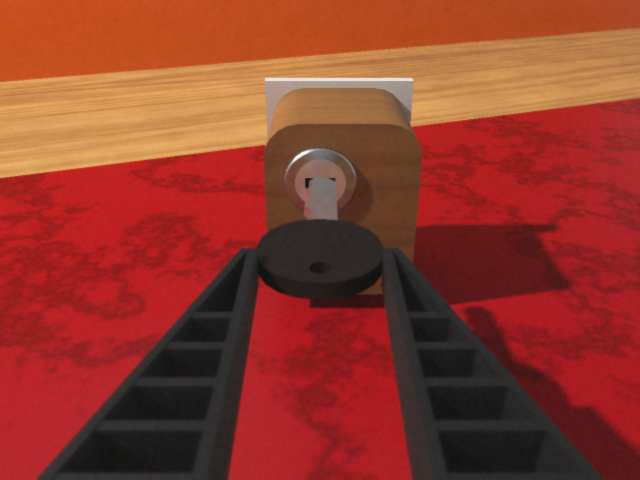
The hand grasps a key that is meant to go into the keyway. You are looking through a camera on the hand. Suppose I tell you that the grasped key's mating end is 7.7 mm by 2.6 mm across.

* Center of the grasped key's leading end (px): (319, 181)
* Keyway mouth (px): (320, 183)
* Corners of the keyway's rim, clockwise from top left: (305, 178), (335, 178), (335, 188), (305, 188)
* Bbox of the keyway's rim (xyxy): [305, 178, 335, 188]
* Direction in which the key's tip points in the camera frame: [0.00, -0.48, 0.87]
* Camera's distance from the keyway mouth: 15.1 cm
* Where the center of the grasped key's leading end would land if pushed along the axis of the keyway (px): (319, 171)
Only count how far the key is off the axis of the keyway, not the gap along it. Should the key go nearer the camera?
No
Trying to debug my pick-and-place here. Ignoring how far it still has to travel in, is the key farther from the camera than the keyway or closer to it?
Closer
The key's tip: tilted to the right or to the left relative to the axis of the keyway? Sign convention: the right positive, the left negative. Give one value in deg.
0
